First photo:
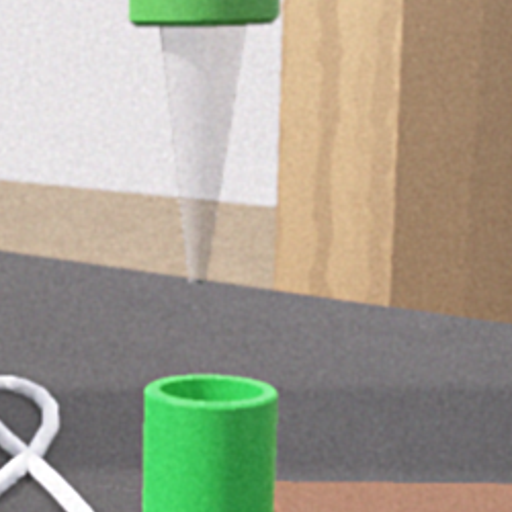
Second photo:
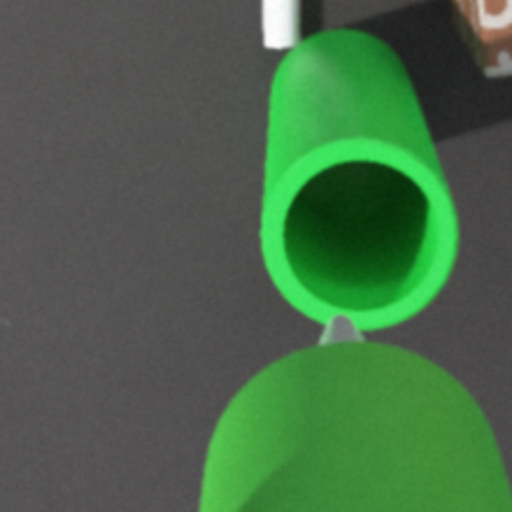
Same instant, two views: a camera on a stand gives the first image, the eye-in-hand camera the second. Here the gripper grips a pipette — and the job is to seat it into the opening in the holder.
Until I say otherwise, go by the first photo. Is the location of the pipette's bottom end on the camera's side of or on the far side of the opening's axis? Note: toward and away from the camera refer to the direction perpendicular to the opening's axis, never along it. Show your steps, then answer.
The first photo: tip at [197, 282], opening at [211, 389]
The second photo: tip at [340, 327], opening at [360, 235]
Let g be the gap along the axis, d the offset away from the first photo's camera, and s the offset to the right in the first photo
s ≈ -2.2 mm
In the first photo it looks 15.0 mm out along the axis: 0.97 g + 0.24 d = 15.0
In the second photo it looks 7.5 mm out along the axis: 0.24 g - 0.96 d + 0.14 s = 7.5
Solving: g = 16.5 mm, d = -4.0 mm
So: Camera's side
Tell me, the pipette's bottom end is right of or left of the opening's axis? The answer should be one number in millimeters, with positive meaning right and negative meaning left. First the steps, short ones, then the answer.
Tip at [197, 282], opening at [211, 389]
Gap along the axis ≈ 16.4 mm
Pushed straight in, it lands at [195, 395]
Its miss has a component of 15.8 px left
Scale that way ≈ 7.26 px/mm
Offset = 15.8 / 7.26 = 2.2 mm
So: -2.2
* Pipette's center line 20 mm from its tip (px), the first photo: [200, 138]
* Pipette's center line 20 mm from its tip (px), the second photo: [346, 404]
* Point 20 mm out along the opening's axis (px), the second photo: [368, 294]
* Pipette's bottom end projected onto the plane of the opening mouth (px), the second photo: [336, 276]
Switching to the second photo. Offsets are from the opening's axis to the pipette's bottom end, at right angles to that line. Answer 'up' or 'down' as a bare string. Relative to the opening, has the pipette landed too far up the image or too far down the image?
down
